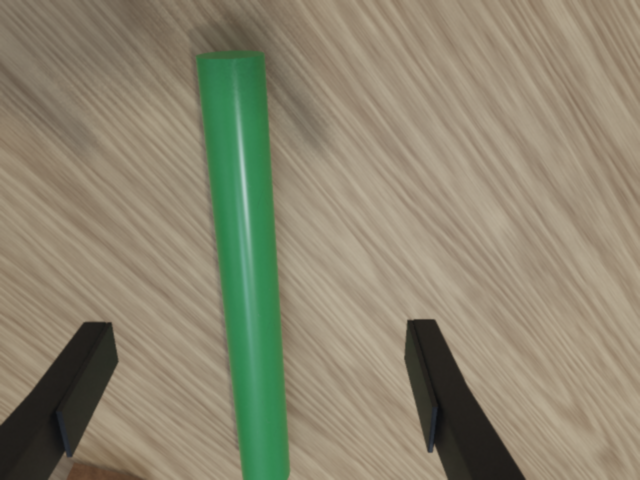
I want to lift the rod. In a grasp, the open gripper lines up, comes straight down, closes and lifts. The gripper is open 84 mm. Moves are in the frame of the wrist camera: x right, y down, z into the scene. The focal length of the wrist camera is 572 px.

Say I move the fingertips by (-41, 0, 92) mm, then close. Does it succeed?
Yes.

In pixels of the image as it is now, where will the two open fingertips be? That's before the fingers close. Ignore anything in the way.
(97, 304) and (284, 303)
